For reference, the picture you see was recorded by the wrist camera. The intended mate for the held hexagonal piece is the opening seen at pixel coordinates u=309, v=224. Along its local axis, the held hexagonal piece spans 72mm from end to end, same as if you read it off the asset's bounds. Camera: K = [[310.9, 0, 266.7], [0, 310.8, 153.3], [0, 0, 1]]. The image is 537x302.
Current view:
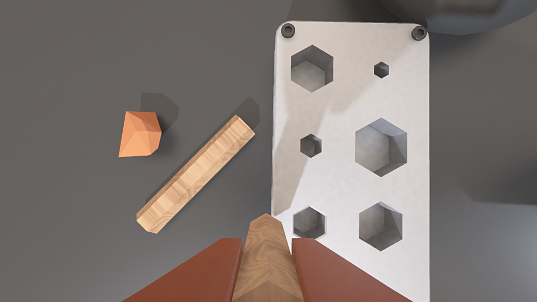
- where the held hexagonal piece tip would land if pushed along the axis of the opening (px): (266, 226)
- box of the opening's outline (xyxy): [294, 207, 325, 241]
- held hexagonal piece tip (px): (266, 231)
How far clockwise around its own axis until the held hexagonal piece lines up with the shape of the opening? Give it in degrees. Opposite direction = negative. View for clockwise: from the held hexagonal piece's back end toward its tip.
1
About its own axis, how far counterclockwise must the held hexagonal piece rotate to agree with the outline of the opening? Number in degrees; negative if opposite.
-1
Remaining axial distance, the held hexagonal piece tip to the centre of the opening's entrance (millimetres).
Hard to tell when looking along the axis: probably 6 to 21 mm. A side view would settle it.
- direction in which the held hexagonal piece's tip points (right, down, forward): [-0.01, 0.03, 1.00]
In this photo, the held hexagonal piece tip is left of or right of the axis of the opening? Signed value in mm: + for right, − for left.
-19
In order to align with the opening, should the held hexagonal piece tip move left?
no
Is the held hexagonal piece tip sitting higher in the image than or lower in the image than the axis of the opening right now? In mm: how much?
lower, 1 mm
